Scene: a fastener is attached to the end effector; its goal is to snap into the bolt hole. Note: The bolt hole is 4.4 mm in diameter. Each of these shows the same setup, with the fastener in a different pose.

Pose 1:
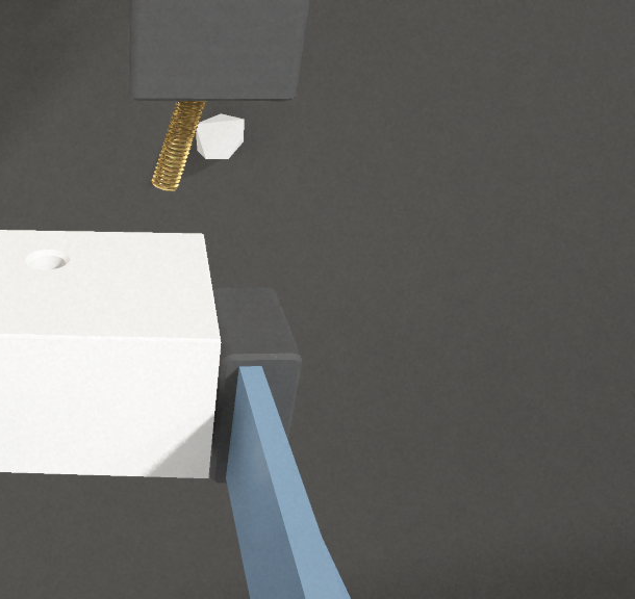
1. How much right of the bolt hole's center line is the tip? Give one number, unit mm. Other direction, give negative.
15
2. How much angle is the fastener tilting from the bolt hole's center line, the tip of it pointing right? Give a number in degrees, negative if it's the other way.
-14.7
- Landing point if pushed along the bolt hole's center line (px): (163, 196)

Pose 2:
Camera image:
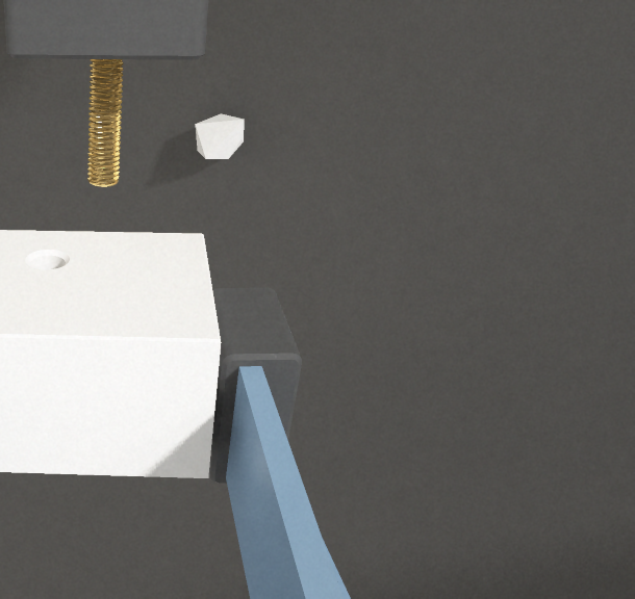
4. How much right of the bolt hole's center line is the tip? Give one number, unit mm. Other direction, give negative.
7
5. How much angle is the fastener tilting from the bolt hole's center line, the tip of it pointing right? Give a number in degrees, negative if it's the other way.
-1.7
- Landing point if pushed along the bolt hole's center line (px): (103, 233)

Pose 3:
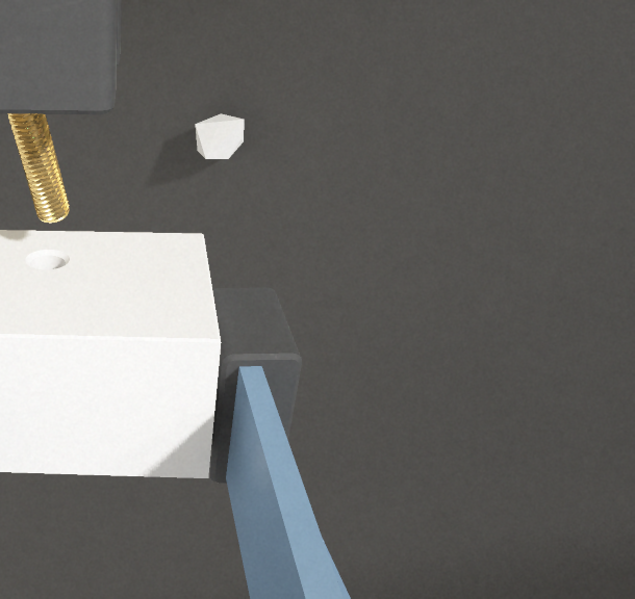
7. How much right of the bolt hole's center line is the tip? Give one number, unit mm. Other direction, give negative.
1
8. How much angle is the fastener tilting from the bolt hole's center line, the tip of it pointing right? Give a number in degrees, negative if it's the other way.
10.5
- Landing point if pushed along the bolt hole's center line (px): (55, 260)

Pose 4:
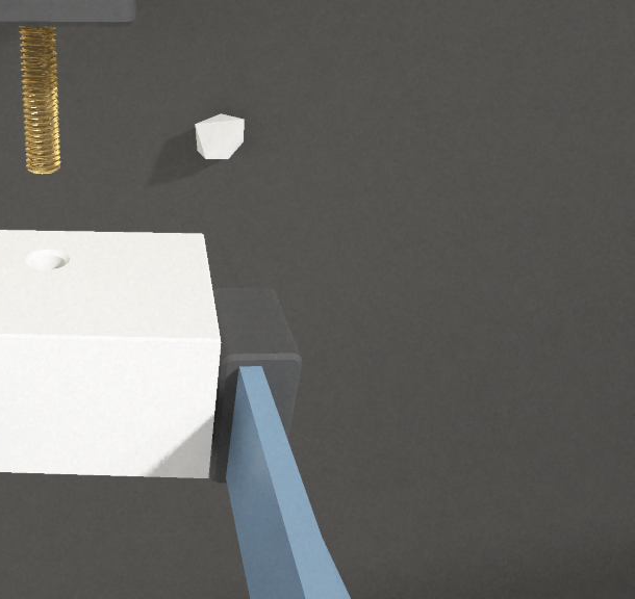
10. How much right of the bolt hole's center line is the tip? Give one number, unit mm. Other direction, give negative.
0
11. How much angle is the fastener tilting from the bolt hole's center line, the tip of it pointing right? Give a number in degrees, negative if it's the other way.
0.0
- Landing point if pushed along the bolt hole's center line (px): (47, 259)

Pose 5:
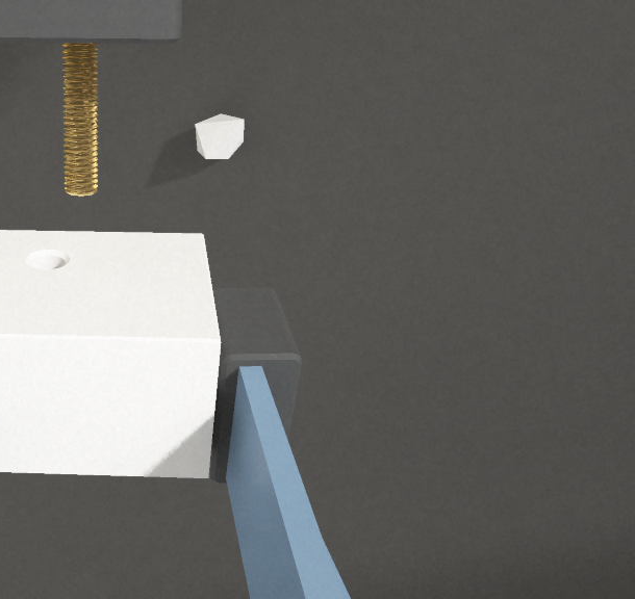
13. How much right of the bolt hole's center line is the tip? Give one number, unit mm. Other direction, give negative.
4
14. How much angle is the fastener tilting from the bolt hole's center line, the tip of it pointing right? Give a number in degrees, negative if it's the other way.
-0.7
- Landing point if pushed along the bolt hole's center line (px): (82, 257)

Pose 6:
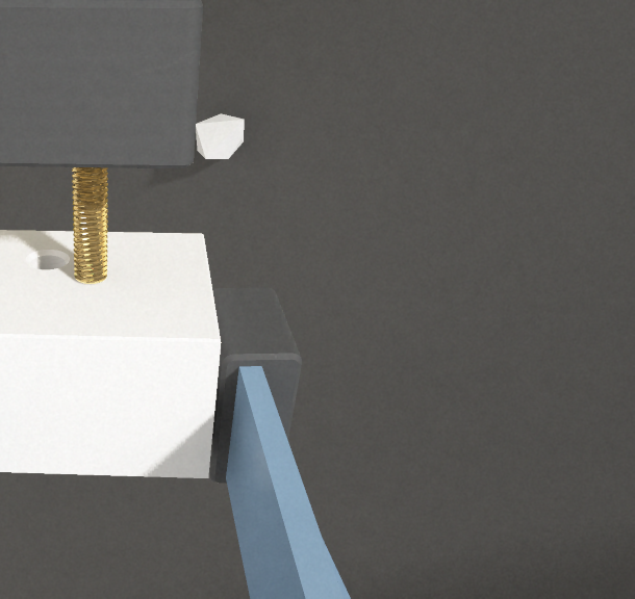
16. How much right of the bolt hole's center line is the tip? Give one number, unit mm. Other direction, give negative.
5
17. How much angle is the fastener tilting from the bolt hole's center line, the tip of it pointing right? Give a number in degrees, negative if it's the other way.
-0.2
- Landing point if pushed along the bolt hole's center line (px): (90, 278)

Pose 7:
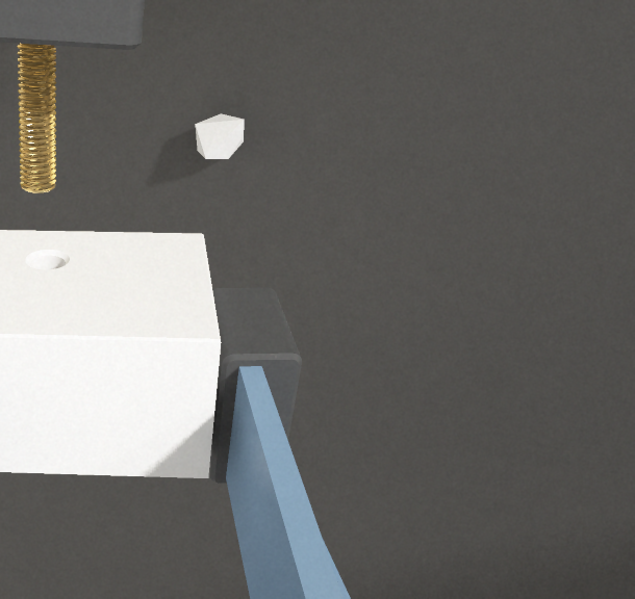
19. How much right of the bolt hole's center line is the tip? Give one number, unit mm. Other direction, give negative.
-1
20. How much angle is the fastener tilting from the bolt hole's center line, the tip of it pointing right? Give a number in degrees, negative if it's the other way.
-2.0
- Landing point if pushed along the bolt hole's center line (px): (42, 276)

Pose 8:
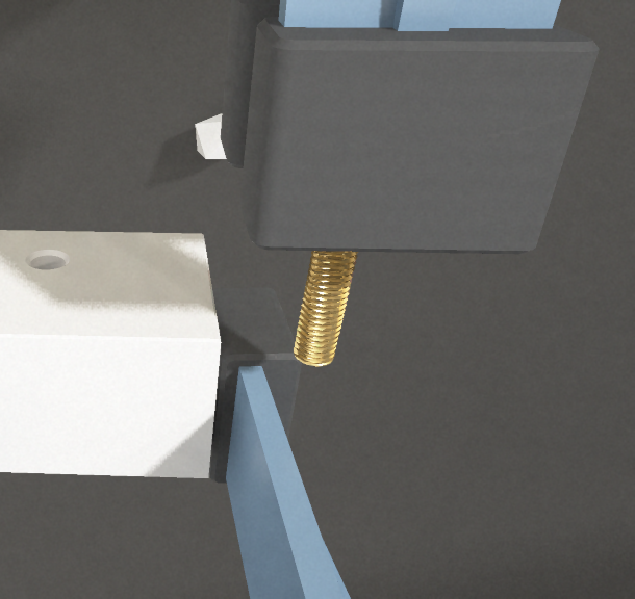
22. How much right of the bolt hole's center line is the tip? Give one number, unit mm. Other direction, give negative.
29
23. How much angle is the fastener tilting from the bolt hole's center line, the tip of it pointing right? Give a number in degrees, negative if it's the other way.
-1.2
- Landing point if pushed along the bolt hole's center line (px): (312, 360)
